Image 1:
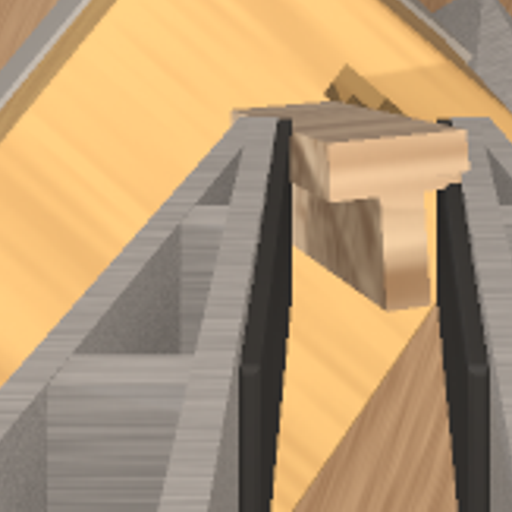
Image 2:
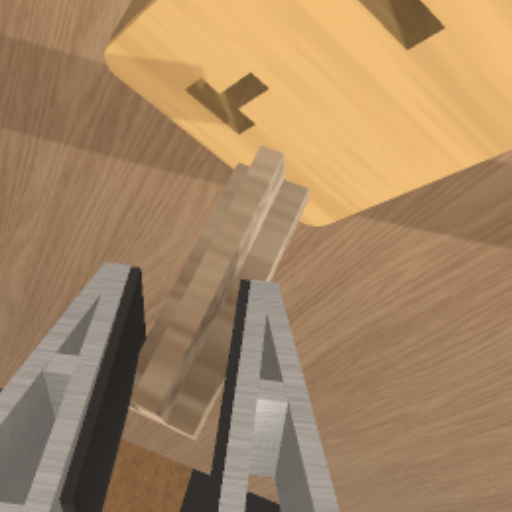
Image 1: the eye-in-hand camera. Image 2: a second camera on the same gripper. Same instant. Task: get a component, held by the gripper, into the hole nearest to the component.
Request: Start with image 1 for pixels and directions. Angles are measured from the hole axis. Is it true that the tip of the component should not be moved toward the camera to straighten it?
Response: No
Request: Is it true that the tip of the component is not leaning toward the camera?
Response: Yes
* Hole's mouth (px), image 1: [352, 138]
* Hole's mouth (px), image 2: [235, 97]
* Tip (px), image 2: [272, 169]
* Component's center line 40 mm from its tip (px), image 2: [161, 394]
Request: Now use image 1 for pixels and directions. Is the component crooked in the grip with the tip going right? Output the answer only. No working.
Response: No
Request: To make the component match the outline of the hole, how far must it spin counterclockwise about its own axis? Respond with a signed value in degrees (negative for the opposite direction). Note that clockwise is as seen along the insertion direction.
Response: -40
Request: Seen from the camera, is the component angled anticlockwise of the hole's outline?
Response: Yes
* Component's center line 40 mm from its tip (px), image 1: [391, 214]
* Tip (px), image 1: [284, 164]
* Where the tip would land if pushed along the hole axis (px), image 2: [290, 115]
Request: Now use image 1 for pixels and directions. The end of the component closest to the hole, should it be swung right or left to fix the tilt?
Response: It should be swung right.
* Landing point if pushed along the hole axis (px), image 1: [276, 130]
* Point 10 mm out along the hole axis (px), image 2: [219, 137]
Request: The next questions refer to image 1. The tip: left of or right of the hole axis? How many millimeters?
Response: Left, 9.0 mm
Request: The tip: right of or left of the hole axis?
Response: Left
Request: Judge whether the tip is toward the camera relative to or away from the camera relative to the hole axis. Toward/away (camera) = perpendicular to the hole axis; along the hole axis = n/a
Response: Toward
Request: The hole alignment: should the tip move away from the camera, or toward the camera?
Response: Away
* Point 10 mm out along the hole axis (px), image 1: [363, 164]
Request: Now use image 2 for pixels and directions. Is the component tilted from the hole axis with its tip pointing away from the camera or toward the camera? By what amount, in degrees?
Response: Toward, 13°
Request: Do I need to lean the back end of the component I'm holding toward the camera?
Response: Yes.
